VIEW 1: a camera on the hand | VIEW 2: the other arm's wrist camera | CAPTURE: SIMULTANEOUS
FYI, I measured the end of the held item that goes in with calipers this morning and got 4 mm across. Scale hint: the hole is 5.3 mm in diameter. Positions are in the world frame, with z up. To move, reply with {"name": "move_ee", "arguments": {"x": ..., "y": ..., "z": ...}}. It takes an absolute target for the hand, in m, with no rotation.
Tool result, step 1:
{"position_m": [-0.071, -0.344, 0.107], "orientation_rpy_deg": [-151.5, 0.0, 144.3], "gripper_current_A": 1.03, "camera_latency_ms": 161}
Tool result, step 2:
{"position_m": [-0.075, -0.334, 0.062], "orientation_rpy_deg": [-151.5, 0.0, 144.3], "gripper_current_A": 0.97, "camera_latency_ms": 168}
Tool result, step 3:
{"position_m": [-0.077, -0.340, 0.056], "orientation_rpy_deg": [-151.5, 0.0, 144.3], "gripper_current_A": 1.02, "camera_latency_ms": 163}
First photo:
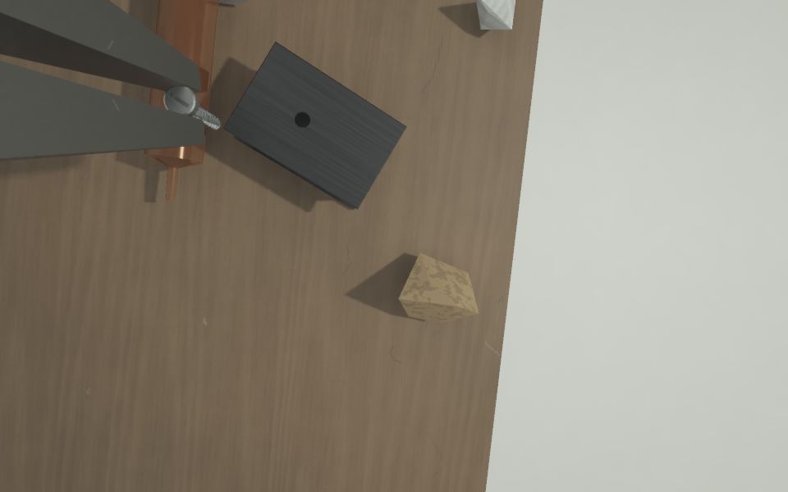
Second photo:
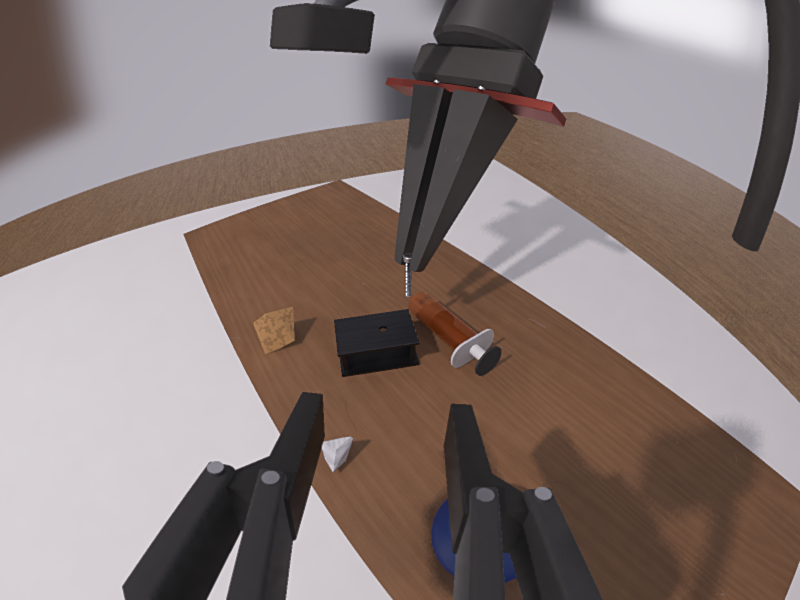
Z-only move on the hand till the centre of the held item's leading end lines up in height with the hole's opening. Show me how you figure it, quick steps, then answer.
Now at [-0.077, -0.340, 0.056]
Move by [0.000, 0.000, -0.011]
x: -0.077 + 0.000 = -0.077
y: -0.340 + 0.000 = -0.340
z: 0.056 - 0.011 = 0.045
Answer: {"name": "move_ee", "arguments": {"x": -0.077, "y": -0.340, "z": 0.045}}
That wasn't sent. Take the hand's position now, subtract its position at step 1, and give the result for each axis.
[-0.006, 0.004, -0.051]
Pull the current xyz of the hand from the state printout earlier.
[-0.077, -0.340, 0.056]
